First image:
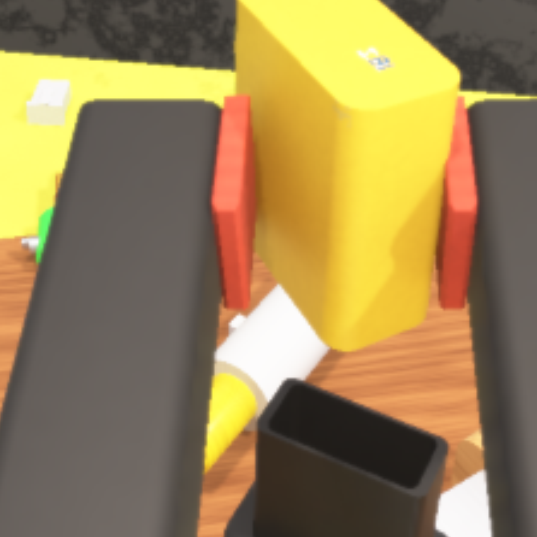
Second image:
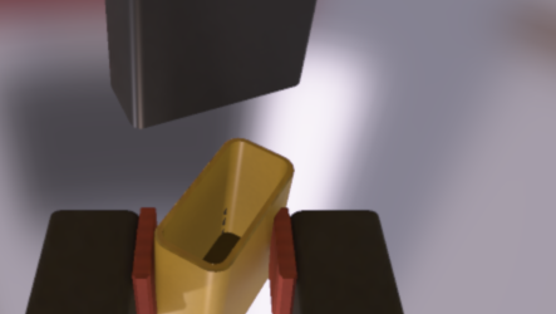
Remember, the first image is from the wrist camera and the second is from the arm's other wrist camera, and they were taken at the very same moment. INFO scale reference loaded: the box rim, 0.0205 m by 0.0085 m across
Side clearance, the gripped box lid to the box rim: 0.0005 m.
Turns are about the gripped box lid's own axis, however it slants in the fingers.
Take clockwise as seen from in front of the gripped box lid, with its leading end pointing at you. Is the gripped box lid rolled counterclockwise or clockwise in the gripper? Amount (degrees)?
clockwise, 30°
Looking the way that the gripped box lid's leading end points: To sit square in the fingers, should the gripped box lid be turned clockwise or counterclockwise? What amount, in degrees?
clockwise, 30°
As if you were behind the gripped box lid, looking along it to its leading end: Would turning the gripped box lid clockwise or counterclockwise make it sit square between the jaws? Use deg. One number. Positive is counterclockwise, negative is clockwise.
-30
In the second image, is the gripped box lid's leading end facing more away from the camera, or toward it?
toward
